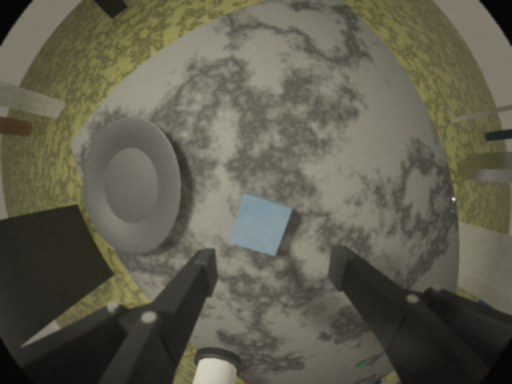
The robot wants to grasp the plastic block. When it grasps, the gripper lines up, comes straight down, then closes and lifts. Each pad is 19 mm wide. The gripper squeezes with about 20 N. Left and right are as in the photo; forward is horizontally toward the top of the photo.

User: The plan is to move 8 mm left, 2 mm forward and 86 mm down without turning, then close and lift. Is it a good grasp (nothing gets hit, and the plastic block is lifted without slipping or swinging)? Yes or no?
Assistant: Yes

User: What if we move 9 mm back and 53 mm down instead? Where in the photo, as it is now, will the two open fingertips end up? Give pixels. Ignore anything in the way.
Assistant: [229, 246] and [306, 245]
